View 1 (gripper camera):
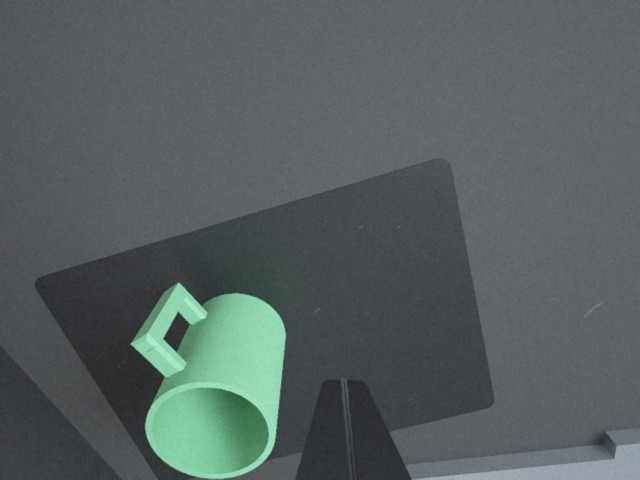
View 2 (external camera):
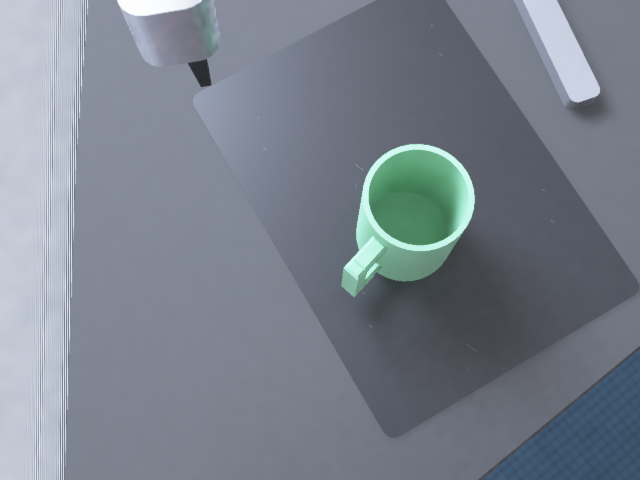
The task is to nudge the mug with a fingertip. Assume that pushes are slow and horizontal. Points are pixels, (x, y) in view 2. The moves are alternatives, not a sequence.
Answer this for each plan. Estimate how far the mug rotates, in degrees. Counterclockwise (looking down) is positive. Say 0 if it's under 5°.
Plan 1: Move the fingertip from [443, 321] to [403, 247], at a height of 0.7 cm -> 0
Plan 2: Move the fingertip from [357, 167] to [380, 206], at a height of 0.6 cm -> 0
